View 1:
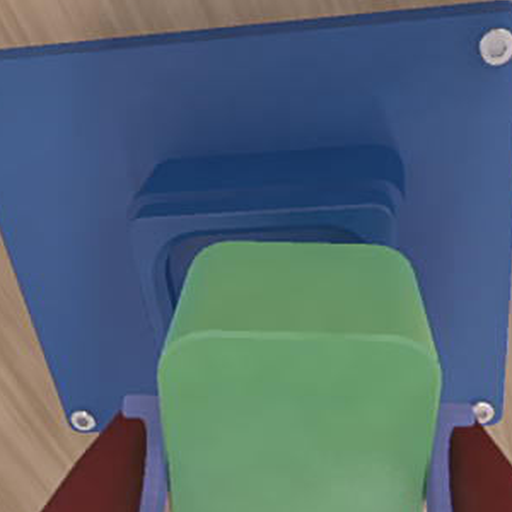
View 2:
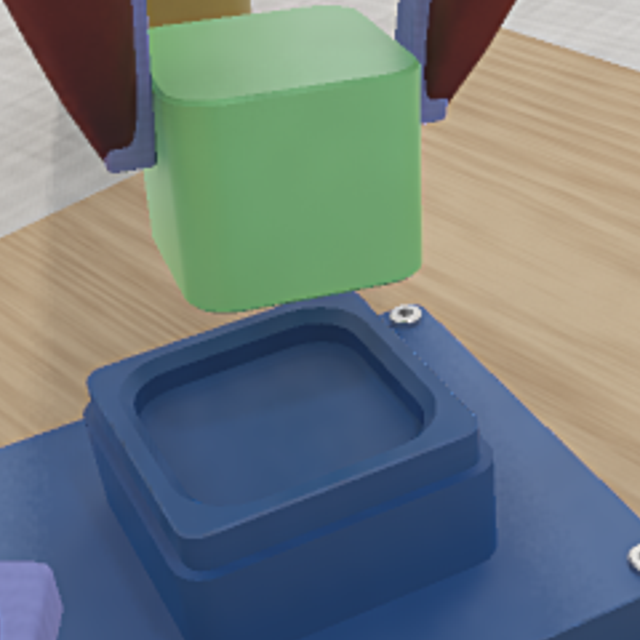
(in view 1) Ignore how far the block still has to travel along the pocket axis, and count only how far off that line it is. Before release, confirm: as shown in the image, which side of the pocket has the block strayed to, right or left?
Right
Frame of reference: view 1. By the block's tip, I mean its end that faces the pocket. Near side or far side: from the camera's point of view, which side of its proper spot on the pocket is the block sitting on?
Near side
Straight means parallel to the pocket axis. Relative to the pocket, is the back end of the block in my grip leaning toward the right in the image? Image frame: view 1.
Yes
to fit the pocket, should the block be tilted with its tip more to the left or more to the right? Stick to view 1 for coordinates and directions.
right
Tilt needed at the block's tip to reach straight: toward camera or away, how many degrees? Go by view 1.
Toward, 5.0°
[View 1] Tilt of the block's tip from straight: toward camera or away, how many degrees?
Away, 5.0°
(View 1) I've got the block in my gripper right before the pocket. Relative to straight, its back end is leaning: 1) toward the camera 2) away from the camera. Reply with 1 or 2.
1
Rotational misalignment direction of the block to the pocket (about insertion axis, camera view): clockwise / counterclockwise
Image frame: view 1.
clockwise
